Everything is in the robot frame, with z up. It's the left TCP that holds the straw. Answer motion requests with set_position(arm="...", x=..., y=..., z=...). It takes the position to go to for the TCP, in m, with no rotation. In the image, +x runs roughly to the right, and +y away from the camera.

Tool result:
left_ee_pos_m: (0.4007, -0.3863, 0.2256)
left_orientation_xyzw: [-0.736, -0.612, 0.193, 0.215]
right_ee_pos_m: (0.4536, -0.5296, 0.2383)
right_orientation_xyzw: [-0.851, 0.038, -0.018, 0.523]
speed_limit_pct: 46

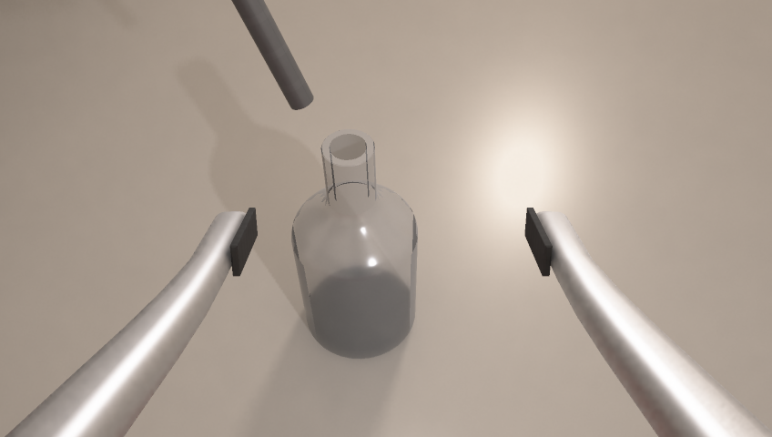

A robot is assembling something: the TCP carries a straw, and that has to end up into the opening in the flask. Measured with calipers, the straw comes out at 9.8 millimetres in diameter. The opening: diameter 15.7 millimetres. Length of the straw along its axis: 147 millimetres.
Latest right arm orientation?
[-0.851, 0.038, -0.018, 0.523]
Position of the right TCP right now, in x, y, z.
(0.4536, -0.5296, 0.2383)
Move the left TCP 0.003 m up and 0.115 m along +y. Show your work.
Now at (0.4007, -0.3863, 0.2256)
Move by (0.0000, 0.1150, 0.0030)
x: 0.4007 + 0.0000 = 0.4007
y: -0.3863 + 0.1150 = -0.2713
z: 0.2256 + 0.0030 = 0.2286
Answer: set_position(arm="left", x=0.4007, y=-0.2713, z=0.2286)
